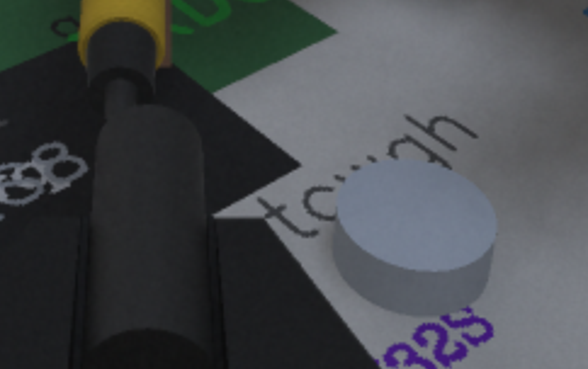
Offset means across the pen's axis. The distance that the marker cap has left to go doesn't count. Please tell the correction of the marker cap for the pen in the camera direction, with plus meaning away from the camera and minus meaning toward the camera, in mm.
-3 mm
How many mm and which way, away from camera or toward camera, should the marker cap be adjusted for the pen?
3 mm toward the camera.
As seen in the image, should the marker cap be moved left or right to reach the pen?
Left
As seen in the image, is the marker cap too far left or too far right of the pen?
Too far right
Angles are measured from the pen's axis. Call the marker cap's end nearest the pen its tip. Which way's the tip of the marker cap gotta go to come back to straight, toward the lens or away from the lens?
Toward
